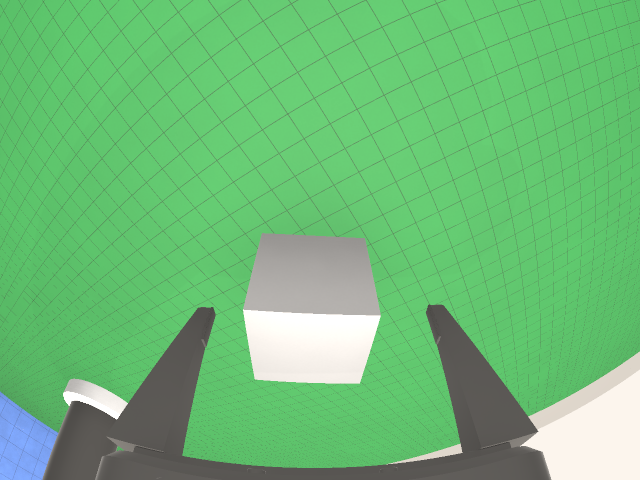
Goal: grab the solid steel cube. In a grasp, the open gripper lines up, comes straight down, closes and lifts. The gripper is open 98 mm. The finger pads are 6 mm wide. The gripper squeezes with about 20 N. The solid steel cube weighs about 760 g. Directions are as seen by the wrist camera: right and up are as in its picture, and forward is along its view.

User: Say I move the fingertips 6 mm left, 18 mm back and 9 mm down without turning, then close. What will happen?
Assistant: It's held firmly, and lifts cleanly.
